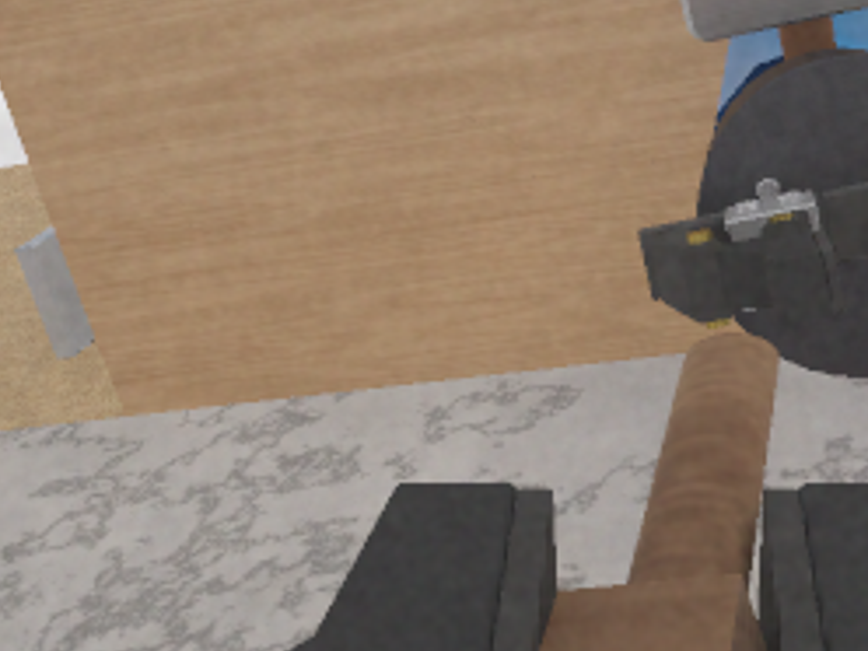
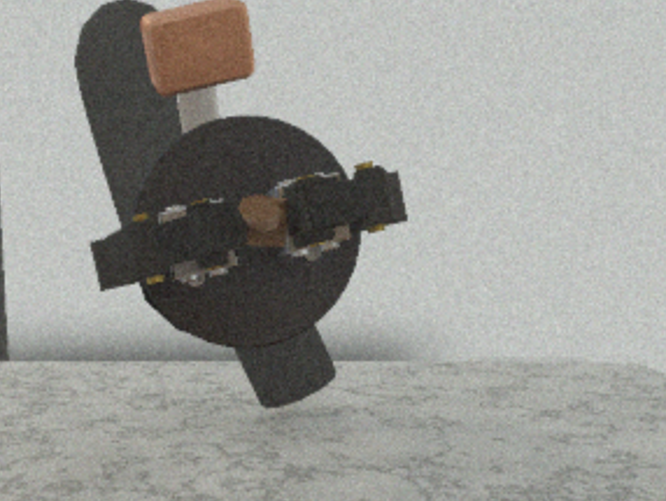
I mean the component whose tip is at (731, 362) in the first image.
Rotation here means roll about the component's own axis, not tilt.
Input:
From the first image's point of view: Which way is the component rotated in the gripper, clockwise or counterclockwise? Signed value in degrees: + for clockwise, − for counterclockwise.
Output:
-16.0

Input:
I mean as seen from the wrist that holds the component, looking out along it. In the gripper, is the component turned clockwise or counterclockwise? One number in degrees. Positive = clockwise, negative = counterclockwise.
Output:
-16.0
